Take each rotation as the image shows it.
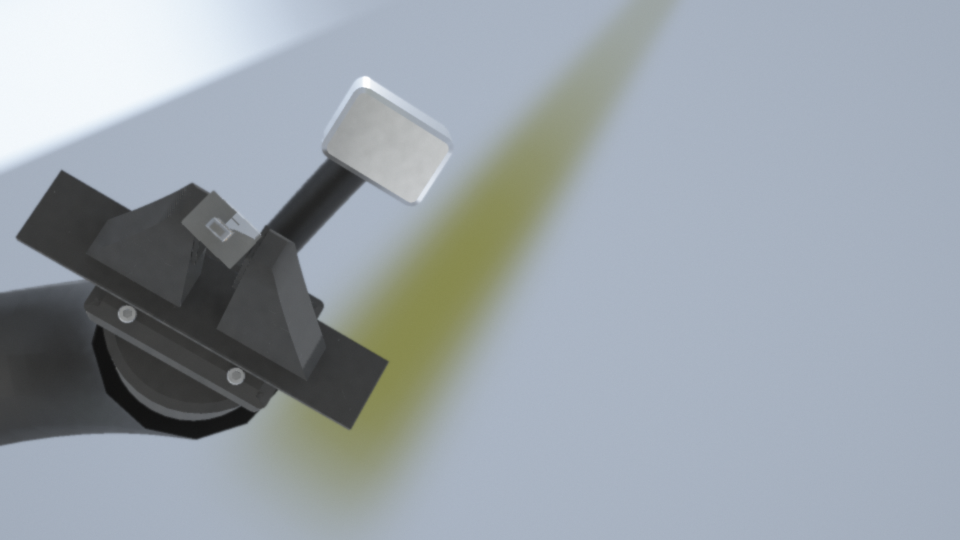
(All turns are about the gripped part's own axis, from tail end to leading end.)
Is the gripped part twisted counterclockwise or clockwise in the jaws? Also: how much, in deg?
13 degrees clockwise
